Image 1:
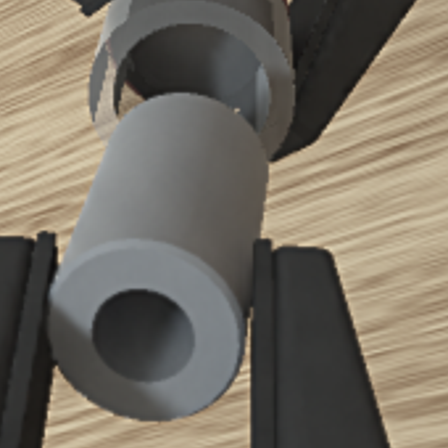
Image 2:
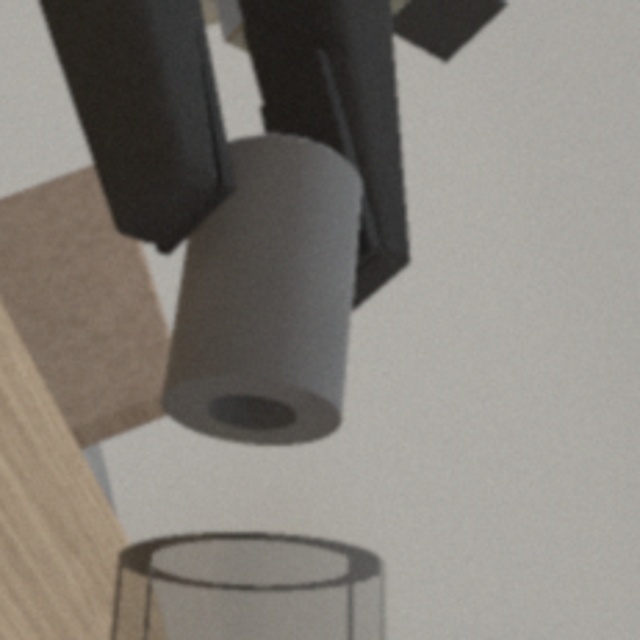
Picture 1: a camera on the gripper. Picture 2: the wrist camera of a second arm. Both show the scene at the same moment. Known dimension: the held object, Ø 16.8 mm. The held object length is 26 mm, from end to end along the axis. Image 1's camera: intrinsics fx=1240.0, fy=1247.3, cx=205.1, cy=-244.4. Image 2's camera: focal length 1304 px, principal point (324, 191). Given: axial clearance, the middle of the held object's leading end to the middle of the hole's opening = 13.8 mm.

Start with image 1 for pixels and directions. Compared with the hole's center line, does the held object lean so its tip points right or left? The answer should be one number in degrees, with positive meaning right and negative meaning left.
5
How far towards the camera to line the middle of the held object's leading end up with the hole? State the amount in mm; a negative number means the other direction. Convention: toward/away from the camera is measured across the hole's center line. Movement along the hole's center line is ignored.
0.9
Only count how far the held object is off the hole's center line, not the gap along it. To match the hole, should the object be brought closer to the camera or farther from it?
Closer
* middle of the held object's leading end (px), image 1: (186, 169)
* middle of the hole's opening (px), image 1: (191, 97)
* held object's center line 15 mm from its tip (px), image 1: (163, 257)
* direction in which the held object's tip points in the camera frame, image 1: [0.12, -0.20, 0.97]
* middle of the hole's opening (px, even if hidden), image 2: (251, 564)
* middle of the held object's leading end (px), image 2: (251, 413)
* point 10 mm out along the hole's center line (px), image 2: (256, 451)
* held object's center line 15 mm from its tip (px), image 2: (269, 269)
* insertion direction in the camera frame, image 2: [-0.02, 0.88, -0.47]
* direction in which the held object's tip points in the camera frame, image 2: [-0.09, 0.85, -0.52]
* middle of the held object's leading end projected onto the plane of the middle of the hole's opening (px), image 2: (244, 565)
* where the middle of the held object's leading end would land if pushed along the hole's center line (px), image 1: (192, 104)
